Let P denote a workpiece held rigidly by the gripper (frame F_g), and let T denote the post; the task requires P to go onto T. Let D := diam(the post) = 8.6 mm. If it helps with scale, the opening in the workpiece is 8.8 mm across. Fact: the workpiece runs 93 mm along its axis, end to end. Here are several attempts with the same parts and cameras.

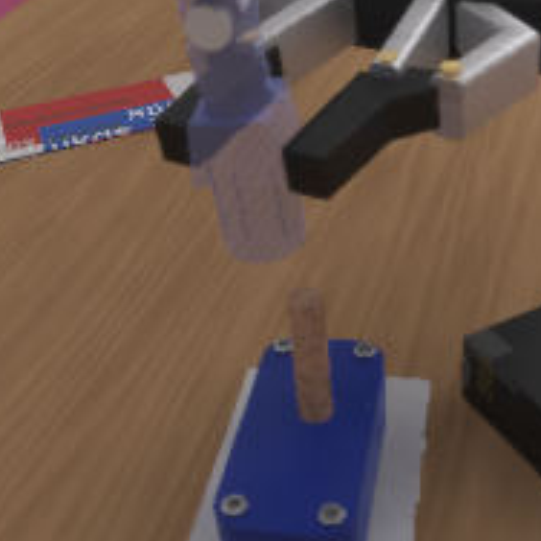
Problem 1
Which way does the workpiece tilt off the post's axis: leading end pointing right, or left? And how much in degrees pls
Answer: 4° right
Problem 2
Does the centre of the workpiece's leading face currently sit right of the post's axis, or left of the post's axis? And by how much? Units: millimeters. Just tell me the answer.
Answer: 7.4 mm left
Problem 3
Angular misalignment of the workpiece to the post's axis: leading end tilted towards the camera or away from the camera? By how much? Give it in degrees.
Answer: 5° away

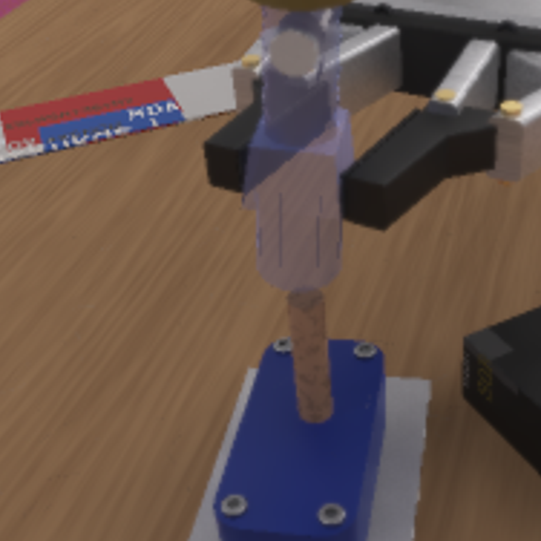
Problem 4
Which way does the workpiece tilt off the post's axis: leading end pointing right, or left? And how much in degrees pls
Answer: 5° left
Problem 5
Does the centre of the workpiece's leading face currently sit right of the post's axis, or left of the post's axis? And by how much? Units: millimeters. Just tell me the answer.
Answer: 0.7 mm left
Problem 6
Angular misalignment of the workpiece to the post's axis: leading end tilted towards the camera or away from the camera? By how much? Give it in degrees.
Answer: 5° away

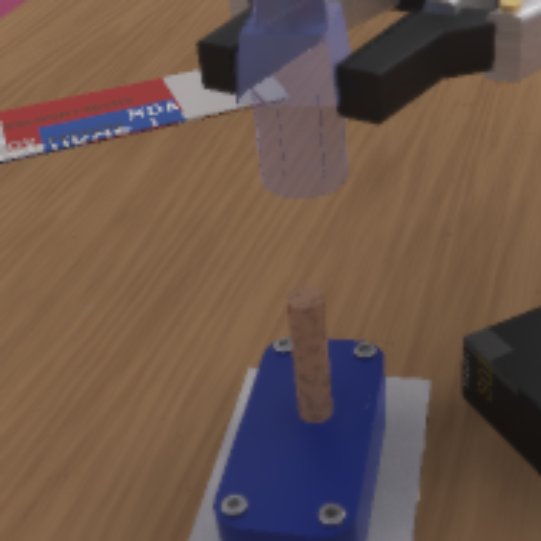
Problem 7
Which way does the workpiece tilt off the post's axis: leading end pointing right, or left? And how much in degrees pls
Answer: 0°
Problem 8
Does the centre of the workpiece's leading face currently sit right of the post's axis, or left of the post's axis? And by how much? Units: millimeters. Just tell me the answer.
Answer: 2.2 mm right
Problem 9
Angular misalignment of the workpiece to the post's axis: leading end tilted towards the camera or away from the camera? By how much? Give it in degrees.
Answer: 0°

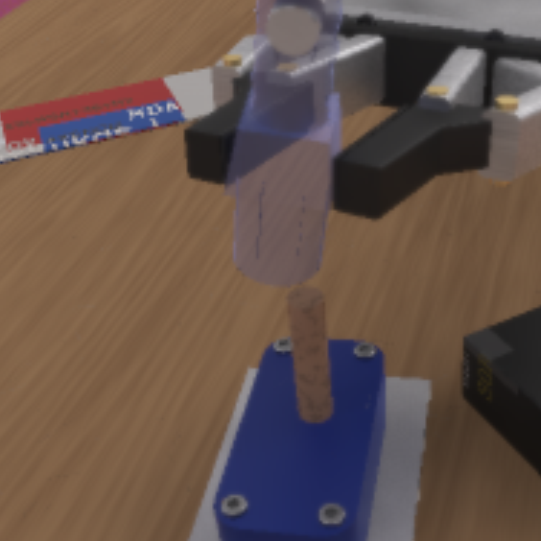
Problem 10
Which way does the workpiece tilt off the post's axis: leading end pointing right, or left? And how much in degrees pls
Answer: 9° left
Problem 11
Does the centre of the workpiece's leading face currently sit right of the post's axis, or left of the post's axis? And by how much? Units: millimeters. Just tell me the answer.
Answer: 5.3 mm left
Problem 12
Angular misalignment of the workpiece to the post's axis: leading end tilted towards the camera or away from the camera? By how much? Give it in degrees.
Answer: 6° away

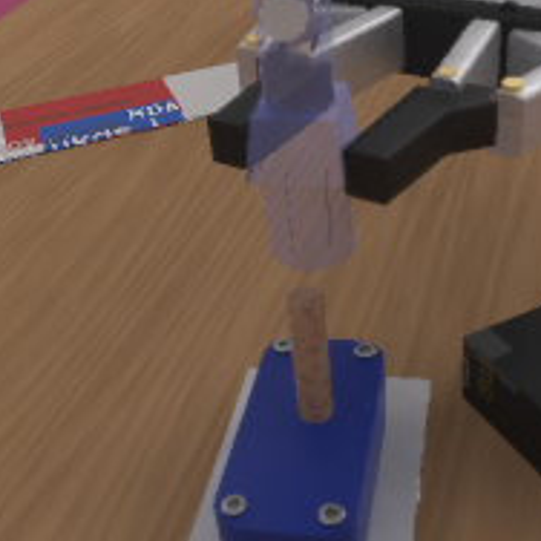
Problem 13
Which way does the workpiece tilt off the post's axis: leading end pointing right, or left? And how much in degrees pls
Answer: 0°
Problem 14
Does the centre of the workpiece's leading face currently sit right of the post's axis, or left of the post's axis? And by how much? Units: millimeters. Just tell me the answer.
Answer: 2.5 mm right
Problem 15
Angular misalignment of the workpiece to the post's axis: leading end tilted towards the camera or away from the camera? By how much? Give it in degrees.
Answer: 0°

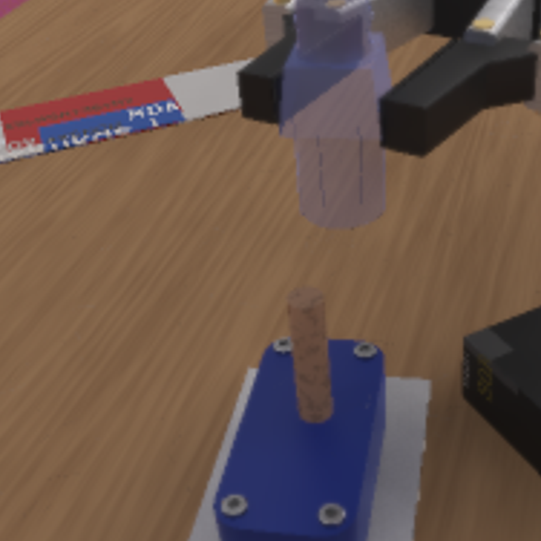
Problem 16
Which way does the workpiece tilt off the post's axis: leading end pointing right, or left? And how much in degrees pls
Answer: 0°
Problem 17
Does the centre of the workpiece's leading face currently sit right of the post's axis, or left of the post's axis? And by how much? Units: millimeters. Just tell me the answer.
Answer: 9.9 mm right
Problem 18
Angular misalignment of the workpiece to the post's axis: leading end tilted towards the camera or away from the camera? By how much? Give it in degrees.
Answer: 0°

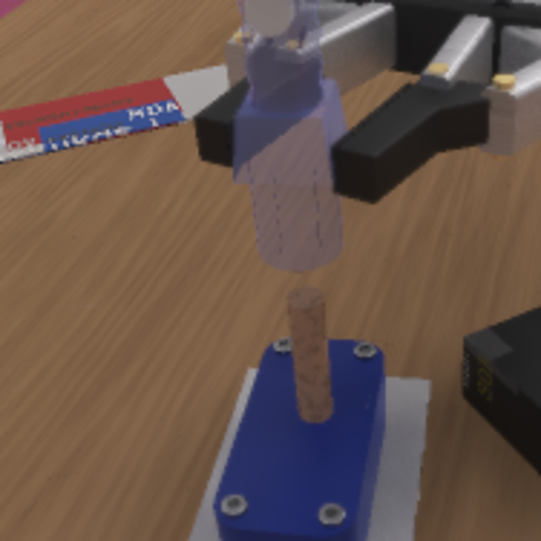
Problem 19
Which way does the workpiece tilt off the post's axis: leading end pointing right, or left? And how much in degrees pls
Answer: 0°
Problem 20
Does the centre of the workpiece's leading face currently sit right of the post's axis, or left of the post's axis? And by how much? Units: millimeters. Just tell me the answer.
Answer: 0.0 mm
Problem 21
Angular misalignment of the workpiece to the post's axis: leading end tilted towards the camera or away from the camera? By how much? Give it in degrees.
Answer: 0°

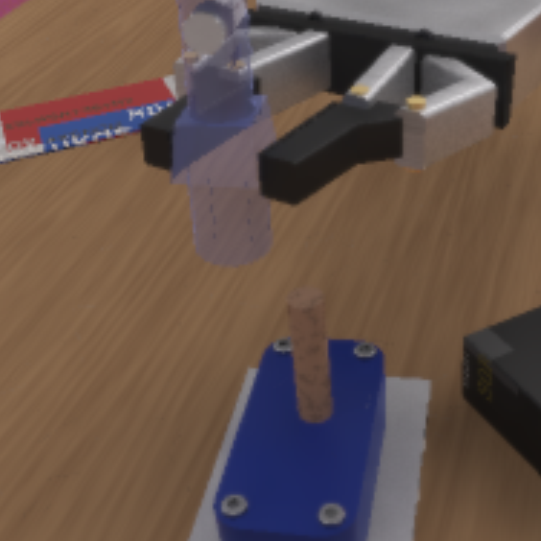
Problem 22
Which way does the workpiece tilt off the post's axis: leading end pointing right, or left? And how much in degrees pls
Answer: 2° left
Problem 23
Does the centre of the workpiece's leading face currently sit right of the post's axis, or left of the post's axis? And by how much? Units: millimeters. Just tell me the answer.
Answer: 15.4 mm left
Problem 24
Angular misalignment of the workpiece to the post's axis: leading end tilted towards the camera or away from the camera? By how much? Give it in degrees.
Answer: 2° towards
